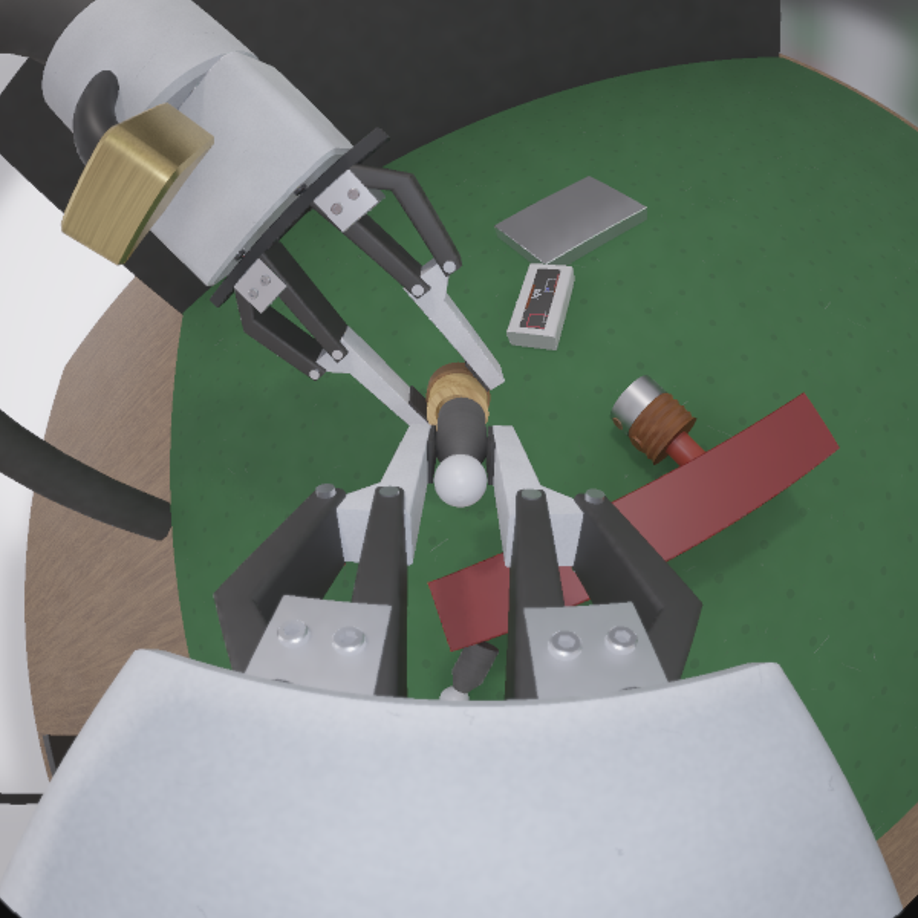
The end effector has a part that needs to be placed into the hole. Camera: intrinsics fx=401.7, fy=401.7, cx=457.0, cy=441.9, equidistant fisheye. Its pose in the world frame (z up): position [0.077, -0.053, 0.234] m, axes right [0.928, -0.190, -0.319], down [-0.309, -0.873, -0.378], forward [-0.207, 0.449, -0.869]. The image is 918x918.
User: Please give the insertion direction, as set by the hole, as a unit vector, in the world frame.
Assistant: [0.02, 0.86, -0.51]
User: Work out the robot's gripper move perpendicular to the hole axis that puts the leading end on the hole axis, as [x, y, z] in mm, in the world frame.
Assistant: [-5.1, -3.7, -6.4]
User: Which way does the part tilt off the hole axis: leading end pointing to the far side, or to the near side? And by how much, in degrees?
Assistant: 0°
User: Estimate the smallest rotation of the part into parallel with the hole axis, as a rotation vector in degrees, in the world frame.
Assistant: [0, 0, 0]
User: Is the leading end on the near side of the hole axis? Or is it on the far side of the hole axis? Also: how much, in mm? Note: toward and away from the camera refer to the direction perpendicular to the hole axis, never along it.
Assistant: 8.8 mm to the near side
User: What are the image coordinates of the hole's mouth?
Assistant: [457, 414]
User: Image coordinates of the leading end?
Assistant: [461, 417]
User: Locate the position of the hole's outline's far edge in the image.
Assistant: [457, 432]
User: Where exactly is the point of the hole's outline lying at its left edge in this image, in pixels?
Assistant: [435, 413]
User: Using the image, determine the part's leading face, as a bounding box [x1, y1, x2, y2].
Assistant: [439, 398, 483, 436]
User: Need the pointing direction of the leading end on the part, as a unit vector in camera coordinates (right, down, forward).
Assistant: [0.02, -0.57, 0.82]
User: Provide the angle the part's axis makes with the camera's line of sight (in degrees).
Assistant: 31
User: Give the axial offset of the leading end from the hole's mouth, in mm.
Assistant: 17.3
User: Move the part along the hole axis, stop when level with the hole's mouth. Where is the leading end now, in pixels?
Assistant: [462, 396]
